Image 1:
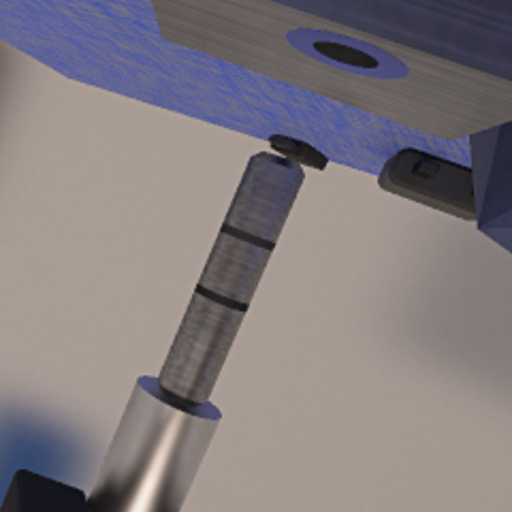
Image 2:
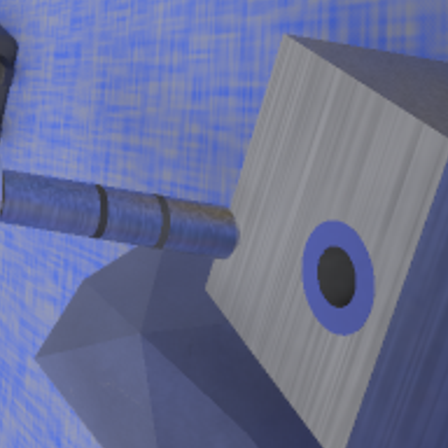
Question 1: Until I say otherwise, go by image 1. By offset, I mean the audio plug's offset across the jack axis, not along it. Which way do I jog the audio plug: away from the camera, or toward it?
toward
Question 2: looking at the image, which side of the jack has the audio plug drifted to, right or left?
left
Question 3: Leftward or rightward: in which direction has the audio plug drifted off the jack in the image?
Leftward
